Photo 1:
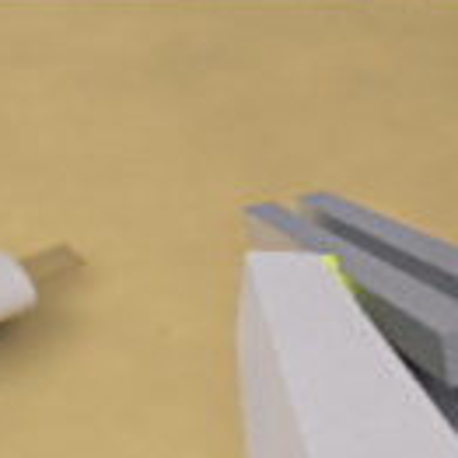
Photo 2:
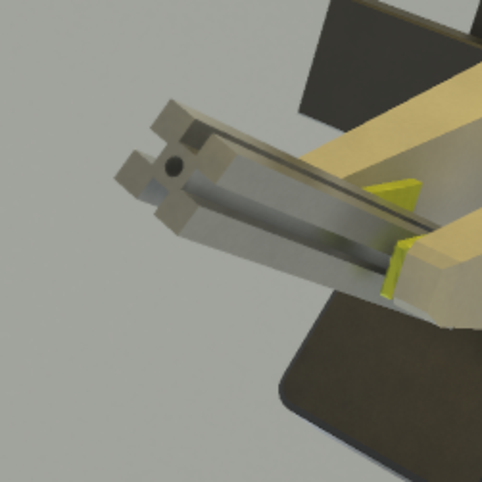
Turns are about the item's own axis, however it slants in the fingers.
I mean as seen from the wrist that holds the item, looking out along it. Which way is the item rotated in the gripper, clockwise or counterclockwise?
Counterclockwise
